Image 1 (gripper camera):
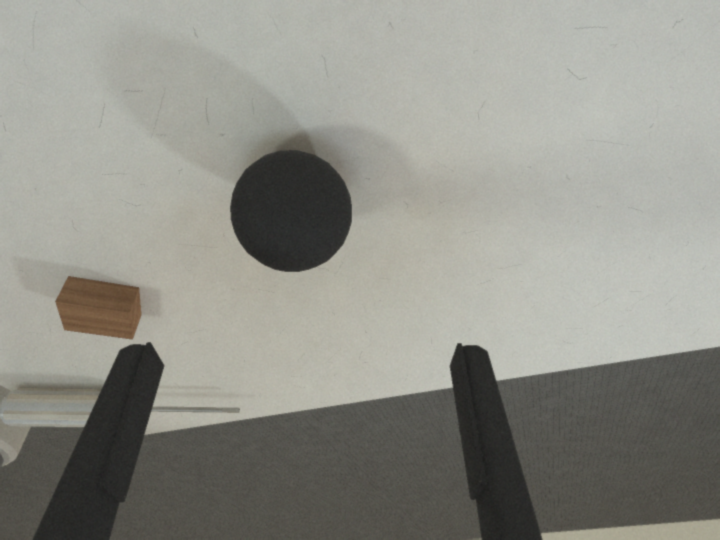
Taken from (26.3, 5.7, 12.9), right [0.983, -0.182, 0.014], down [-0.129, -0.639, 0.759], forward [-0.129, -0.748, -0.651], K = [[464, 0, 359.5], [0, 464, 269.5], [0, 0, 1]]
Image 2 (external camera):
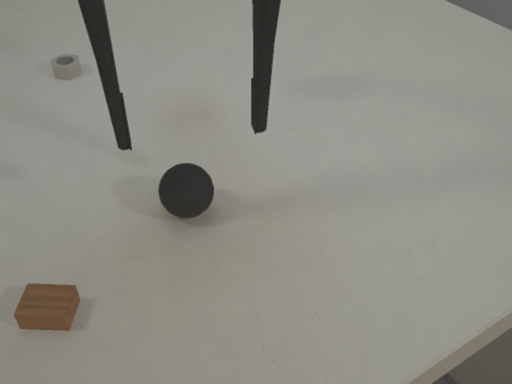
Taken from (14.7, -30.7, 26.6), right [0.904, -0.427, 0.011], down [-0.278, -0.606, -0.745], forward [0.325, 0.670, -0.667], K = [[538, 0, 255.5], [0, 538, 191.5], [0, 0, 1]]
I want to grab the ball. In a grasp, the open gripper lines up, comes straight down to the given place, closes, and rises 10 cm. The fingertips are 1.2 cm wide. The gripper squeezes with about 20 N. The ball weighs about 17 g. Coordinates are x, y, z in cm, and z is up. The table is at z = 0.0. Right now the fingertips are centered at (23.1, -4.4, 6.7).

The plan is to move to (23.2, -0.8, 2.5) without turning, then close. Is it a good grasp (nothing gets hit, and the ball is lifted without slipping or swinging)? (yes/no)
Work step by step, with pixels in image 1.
Open fingertips: (134, 137) and (428, 142)
Their height above the table: 2.5 cm
Way in: clear.
Between the pads: nothing. They close 0.6 cm to the side of it.
Answer: no

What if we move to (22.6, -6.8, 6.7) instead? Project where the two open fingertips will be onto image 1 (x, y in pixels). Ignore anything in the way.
(184, 396) and (438, 396)

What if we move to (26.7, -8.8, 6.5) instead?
(335, 405) and (570, 404)

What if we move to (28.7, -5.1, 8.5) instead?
(381, 412) and (708, 412)

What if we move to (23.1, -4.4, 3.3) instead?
(188, 256) and (437, 258)

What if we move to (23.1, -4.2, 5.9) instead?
(161, 322) and (448, 323)

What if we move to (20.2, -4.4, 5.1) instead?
(80, 315) and (345, 316)

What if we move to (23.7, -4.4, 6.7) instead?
(181, 351) and (477, 351)

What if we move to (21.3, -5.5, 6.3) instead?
(123, 367) and (389, 367)
